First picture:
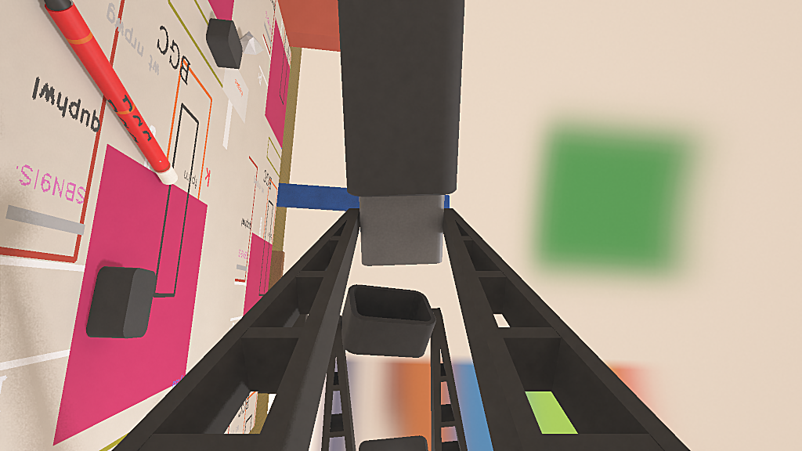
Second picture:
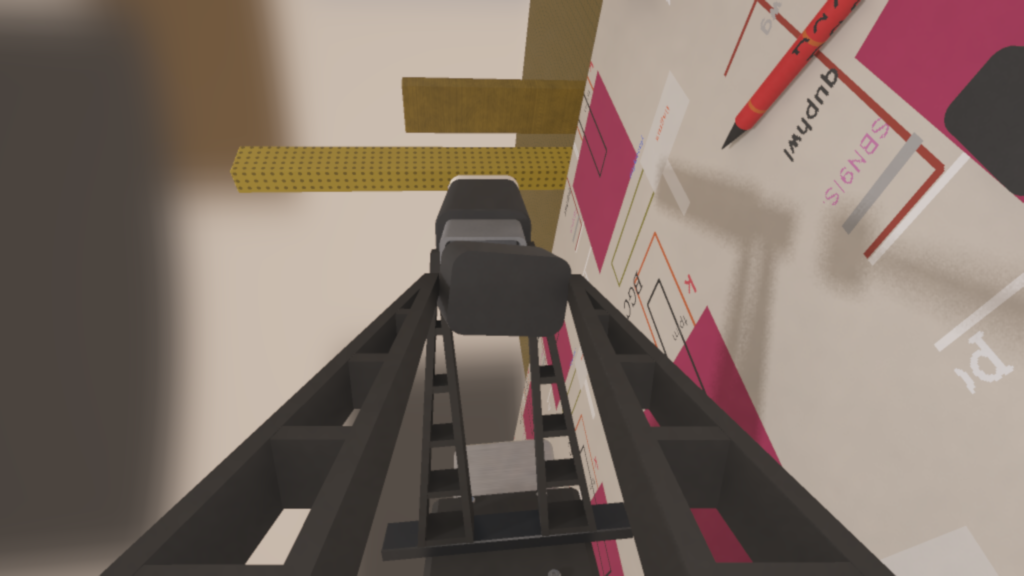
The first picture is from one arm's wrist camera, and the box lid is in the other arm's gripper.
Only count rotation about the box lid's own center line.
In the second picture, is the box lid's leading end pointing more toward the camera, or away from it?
away
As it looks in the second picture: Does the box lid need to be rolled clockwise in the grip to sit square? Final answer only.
no
